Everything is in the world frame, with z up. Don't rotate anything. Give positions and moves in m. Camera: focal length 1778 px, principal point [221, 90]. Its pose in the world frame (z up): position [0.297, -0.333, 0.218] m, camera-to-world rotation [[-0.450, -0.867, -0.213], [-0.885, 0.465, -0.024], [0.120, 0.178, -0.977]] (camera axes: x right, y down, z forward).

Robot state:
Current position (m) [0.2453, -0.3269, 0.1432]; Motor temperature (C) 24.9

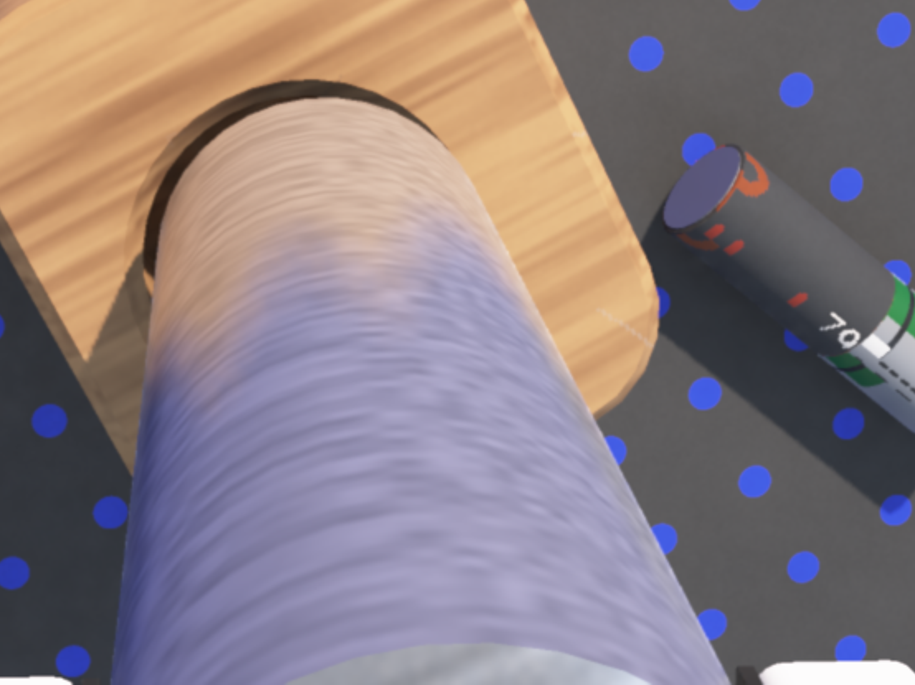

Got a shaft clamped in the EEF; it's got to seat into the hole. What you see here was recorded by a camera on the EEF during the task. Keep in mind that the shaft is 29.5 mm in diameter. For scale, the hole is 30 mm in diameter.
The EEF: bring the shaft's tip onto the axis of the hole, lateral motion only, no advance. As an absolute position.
[0.2435, -0.3257, 0.1432]
